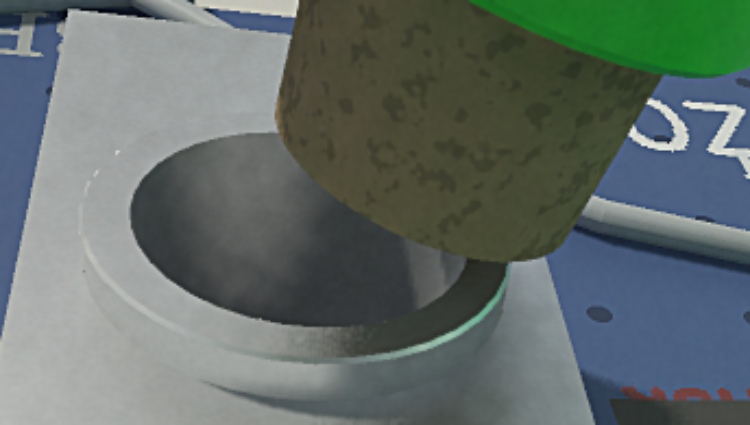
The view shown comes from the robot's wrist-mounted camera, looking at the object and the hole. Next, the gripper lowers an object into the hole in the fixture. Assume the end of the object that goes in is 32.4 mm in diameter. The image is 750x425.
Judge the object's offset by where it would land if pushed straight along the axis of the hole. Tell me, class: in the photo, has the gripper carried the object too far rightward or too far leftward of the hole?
It has carried it too far rightward.
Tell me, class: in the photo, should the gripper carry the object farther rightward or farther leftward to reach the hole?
It should carry it farther leftward.
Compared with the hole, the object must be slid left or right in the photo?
Left
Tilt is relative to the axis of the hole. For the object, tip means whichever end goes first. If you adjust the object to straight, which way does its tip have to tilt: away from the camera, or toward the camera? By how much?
Away from the camera, 3 degrees
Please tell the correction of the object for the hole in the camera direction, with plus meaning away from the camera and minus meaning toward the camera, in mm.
-3.1 mm
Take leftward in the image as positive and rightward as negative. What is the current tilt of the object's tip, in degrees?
13°
